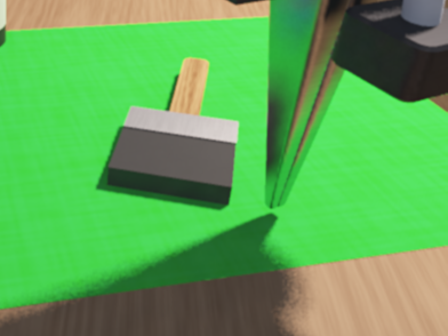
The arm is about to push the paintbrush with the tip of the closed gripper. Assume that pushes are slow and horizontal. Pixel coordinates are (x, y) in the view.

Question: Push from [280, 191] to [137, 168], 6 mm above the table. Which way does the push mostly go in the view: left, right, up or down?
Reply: left

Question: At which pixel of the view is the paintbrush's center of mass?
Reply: [180, 131]

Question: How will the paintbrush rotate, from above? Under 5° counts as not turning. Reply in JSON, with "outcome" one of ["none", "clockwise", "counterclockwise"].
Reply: {"outcome": "clockwise"}
